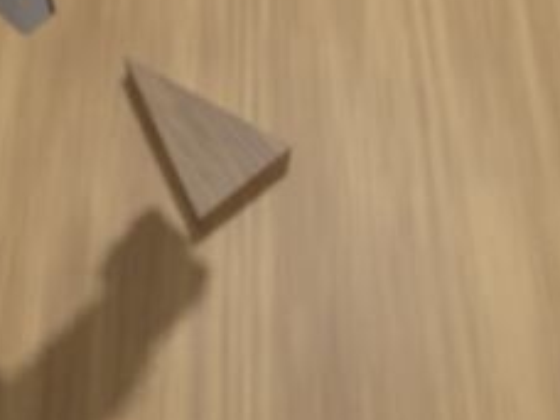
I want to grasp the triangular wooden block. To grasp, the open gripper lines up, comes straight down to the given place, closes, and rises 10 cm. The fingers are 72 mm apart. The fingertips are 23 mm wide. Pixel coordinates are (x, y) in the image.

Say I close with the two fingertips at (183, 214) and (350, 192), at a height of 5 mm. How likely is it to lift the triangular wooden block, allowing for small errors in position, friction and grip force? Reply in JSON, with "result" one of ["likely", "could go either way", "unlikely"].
{"result": "could go either way"}
